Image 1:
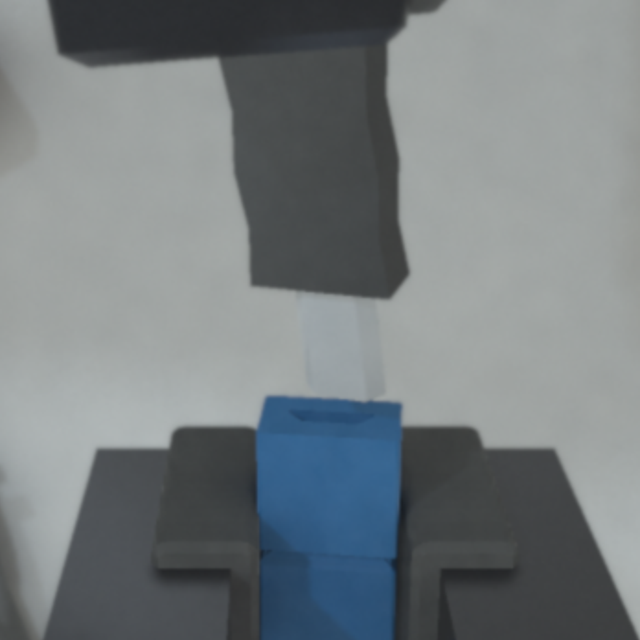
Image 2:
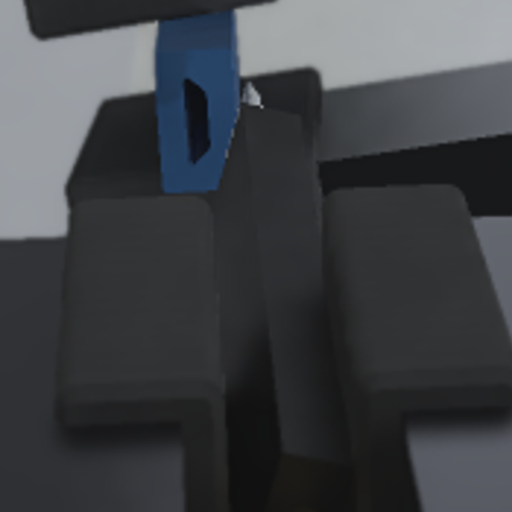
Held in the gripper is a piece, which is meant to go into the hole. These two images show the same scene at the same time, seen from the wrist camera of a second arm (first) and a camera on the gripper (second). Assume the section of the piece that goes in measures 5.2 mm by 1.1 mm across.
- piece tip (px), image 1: [343, 394]
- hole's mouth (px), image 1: [330, 417]
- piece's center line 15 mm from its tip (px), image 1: [315, 164]
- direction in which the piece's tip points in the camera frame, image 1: [0.12, 0.92, 0.38]
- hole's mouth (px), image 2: [197, 121]
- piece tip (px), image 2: [244, 120]
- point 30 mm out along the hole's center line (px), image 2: [185, 328]
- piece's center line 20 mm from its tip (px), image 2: [263, 290]
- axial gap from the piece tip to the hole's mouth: 0.003 m
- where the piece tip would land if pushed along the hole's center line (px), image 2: [244, 103]
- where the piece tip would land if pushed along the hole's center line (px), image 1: [342, 441]
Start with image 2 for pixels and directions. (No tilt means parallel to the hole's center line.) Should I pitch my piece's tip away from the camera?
Yes.
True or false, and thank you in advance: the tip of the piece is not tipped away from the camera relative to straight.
True
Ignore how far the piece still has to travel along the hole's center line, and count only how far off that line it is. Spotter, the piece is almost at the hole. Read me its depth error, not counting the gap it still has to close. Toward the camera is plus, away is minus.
+1 mm
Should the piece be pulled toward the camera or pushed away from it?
pushed
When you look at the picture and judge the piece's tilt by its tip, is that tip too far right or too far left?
The tip is too far left.
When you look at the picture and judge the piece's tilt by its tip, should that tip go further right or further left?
The tip should go further right.
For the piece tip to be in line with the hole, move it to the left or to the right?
left
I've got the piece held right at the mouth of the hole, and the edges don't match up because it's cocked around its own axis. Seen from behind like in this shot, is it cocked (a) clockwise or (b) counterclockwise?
a
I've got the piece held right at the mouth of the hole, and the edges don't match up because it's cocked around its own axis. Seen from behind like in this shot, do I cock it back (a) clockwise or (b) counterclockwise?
b
